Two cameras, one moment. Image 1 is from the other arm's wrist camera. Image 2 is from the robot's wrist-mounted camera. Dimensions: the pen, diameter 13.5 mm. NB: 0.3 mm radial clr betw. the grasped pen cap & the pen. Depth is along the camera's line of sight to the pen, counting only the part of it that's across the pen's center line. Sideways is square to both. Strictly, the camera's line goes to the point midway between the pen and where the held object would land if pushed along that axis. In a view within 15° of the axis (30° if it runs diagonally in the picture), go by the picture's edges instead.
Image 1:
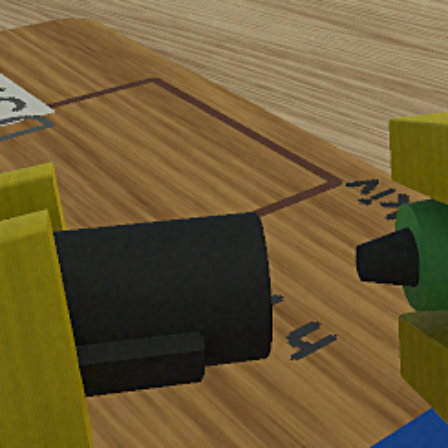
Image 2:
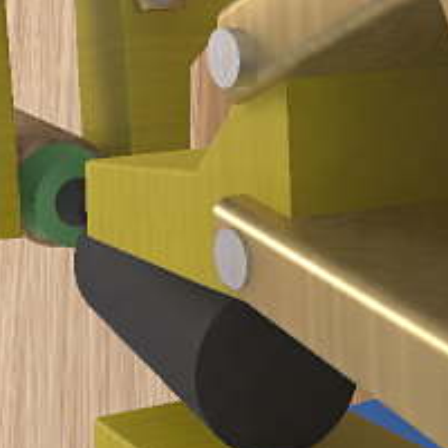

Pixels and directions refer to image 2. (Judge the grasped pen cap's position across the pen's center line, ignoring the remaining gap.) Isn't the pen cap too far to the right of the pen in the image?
Yes
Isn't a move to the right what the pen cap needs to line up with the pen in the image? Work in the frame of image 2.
No
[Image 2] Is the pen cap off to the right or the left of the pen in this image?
The right
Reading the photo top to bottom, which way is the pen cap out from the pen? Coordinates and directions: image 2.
Toward the bottom
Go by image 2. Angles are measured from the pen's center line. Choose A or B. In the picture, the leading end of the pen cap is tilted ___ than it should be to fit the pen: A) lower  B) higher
B
